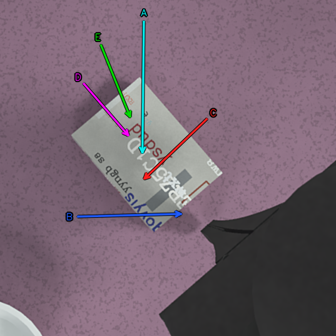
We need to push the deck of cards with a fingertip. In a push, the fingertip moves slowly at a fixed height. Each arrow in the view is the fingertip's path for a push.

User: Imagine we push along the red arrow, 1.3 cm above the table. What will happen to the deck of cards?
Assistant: It slides, and turns clockwise by about 25° (seen from above).
